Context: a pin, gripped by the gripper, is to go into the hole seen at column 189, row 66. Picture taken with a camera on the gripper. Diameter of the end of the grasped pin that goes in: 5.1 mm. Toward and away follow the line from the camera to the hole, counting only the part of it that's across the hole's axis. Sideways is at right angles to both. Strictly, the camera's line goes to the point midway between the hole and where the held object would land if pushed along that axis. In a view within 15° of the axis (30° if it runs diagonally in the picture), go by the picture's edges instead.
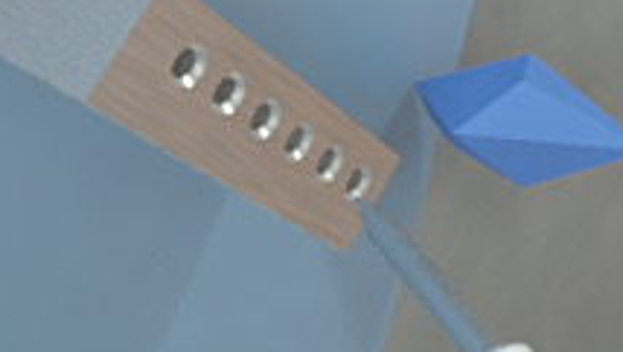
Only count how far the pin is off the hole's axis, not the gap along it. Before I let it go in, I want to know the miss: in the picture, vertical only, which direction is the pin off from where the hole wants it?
Down
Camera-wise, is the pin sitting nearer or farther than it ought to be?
nearer
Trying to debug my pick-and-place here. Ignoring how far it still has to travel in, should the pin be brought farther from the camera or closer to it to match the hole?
Farther
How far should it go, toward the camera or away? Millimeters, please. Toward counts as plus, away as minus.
-5 mm
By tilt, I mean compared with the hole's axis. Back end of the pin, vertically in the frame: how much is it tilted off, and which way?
17.6°, down
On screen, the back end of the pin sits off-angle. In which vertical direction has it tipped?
Down
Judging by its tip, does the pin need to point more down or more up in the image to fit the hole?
down
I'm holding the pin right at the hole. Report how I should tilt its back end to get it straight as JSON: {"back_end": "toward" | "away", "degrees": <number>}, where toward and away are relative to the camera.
{"back_end": "away", "degrees": 6.2}
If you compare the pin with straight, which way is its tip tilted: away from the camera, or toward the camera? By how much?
Away from the camera, 6.2 degrees
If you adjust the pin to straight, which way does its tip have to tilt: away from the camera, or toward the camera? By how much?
Toward the camera, 6.2 degrees
